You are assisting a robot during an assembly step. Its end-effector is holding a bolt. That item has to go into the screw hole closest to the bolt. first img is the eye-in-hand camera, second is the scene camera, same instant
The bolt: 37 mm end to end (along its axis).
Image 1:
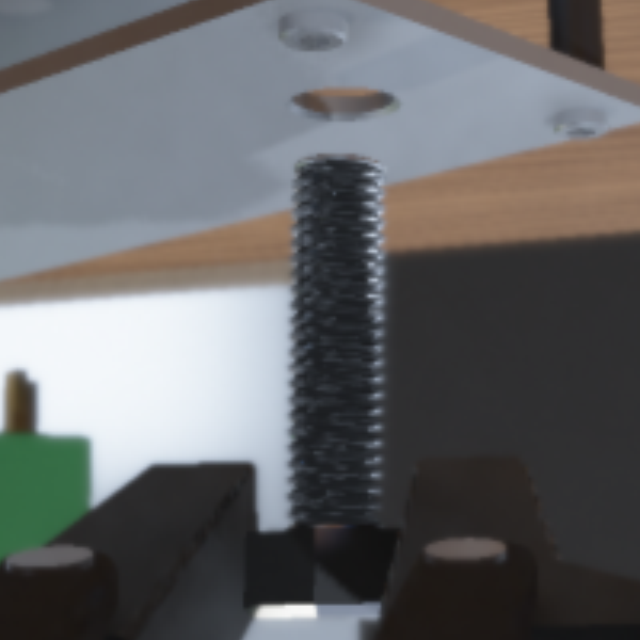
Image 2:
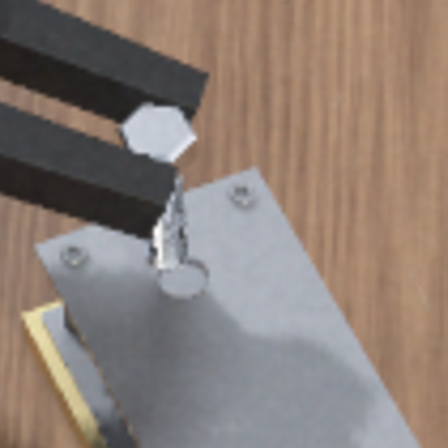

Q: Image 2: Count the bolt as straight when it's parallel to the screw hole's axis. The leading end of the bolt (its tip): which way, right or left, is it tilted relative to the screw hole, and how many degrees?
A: Right, 2°
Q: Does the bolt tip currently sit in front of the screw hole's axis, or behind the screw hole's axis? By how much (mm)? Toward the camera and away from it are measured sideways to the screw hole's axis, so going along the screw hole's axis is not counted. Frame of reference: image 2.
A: behind, 0.5 mm
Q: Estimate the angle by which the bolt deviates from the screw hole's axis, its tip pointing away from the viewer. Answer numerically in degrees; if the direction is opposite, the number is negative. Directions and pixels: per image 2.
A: 1
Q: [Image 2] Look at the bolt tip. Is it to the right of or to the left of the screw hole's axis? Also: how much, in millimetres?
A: left, 2.8 mm
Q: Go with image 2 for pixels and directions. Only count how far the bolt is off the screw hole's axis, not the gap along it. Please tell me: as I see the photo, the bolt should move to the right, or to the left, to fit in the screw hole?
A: To the right
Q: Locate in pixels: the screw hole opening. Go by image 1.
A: x=344, y=104
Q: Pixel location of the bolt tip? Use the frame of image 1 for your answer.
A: x=338, y=165
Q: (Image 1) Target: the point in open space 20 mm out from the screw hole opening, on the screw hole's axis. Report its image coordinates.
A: x=347, y=334
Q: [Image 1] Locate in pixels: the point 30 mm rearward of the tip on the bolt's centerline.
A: x=333, y=531
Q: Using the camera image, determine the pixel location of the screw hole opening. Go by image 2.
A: x=182, y=276
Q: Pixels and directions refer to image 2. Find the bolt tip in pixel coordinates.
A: x=166, y=254
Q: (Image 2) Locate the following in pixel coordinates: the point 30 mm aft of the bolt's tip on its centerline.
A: x=158, y=153
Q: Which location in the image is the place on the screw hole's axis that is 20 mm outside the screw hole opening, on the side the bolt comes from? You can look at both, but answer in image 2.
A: x=181, y=209
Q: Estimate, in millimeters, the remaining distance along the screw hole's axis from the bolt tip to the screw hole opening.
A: 6.2 mm
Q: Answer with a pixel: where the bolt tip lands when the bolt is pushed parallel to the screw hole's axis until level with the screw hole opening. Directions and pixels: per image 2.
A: x=167, y=274
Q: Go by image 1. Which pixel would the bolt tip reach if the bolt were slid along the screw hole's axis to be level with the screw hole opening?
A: x=337, y=95
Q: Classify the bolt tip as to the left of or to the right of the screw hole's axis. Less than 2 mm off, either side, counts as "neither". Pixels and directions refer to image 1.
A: neither
